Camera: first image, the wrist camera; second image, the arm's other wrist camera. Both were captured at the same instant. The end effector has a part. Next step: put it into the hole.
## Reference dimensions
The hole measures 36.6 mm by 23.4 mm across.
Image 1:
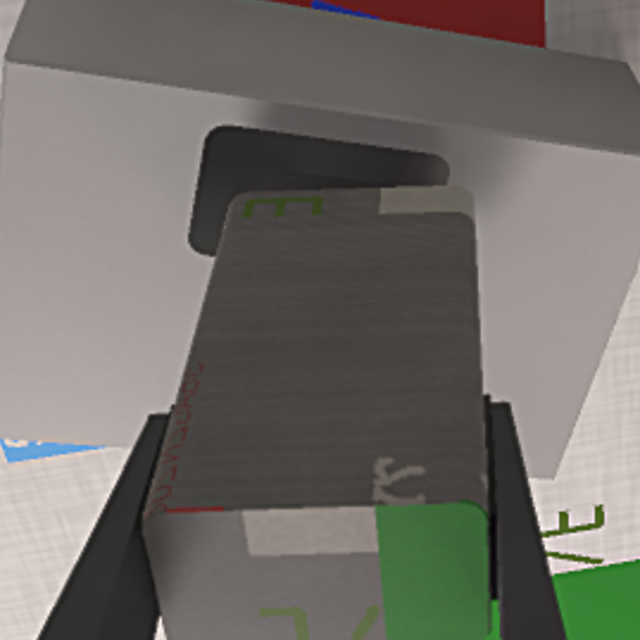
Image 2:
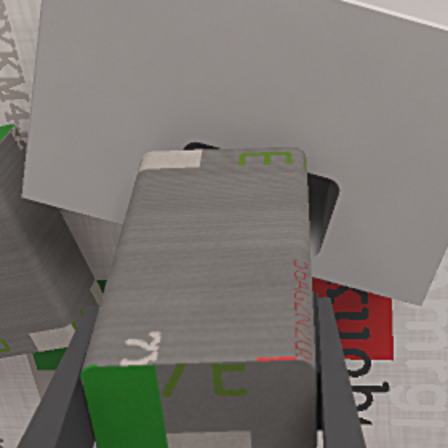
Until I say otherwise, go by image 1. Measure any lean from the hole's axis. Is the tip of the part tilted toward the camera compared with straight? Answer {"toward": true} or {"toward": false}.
{"toward": false}
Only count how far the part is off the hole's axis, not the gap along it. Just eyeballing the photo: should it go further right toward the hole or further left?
It should go further left.
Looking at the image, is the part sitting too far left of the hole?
No
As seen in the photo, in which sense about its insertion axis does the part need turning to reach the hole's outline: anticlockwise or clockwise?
clockwise
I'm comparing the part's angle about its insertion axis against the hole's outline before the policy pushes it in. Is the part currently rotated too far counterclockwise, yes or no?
Yes.
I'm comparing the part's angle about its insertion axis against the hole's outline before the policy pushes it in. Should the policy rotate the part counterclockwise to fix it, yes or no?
No.
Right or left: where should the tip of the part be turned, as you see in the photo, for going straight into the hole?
left
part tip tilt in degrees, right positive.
7
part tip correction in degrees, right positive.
-7
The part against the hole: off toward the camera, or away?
away
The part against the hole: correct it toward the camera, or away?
toward the camera
